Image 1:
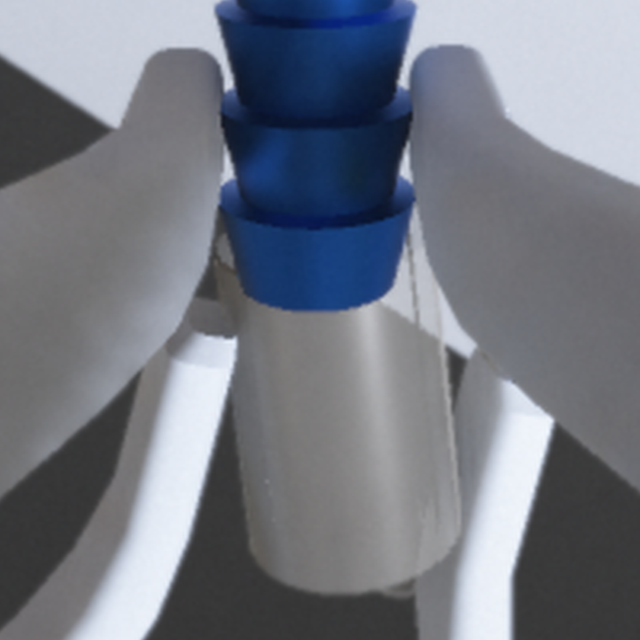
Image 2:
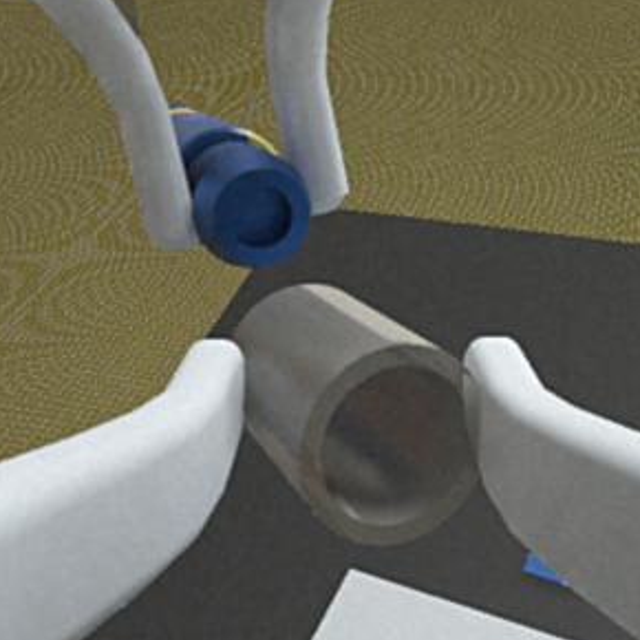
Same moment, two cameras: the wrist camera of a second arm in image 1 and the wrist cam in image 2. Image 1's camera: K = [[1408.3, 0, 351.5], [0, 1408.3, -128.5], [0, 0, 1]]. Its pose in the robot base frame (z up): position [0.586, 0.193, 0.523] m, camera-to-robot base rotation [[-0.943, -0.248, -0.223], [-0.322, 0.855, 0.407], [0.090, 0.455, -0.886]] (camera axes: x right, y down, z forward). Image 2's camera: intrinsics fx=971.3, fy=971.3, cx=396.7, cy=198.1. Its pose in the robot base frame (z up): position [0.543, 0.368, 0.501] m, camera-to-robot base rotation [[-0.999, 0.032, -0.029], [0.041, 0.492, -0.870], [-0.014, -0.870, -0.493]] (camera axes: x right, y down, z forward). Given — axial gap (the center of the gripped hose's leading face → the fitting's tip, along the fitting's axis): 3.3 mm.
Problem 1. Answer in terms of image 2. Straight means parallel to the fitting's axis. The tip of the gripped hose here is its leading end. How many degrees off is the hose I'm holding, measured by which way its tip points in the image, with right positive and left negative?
-6°
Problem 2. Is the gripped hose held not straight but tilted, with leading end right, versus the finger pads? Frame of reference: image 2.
no
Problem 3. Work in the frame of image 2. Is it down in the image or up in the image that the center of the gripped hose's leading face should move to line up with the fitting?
up
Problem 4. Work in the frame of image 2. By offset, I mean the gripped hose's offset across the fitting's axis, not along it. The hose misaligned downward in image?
Yes
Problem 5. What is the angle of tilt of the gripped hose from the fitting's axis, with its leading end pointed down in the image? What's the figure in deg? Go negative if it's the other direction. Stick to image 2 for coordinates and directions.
0
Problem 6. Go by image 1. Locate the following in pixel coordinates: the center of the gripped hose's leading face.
(322, 233)
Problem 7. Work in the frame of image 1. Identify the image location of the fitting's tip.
(317, 279)
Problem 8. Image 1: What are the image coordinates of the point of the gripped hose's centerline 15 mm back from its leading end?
(340, 387)
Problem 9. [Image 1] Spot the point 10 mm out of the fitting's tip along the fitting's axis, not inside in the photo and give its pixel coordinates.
(318, 402)
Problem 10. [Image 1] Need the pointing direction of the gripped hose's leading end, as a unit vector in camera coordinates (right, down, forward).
[-0.11, -0.99, -0.14]
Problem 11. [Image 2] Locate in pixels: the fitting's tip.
(261, 217)
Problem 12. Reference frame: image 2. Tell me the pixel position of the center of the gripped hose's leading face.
(303, 363)
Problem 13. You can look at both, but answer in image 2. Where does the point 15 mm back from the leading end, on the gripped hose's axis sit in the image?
(347, 401)
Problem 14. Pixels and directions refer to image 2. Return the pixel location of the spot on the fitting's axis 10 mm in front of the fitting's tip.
(277, 230)
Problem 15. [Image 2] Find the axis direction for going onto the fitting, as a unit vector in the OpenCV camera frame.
[-0.31, -0.13, 0.94]
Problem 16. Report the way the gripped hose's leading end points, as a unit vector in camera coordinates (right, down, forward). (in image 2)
[-0.40, -0.12, 0.91]
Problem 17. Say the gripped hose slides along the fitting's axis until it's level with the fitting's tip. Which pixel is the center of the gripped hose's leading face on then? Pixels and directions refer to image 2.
(297, 356)
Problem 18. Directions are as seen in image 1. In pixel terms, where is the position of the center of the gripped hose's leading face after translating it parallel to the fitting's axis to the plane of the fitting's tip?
(322, 198)
